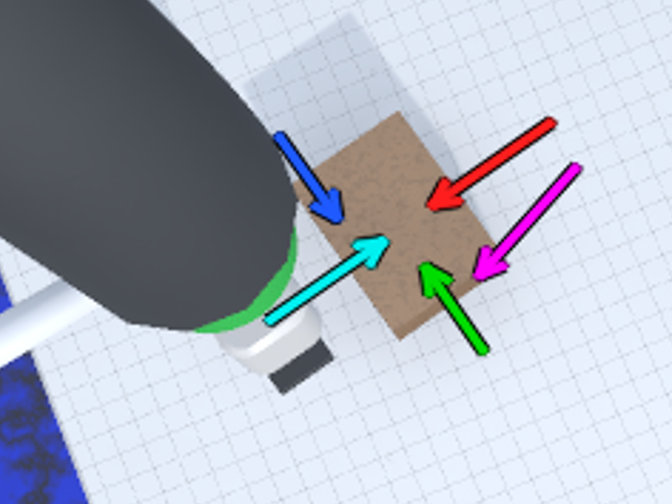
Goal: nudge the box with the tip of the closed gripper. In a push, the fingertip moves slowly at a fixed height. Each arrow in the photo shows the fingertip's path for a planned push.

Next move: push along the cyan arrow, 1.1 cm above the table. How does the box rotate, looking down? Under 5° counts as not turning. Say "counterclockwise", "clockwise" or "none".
none
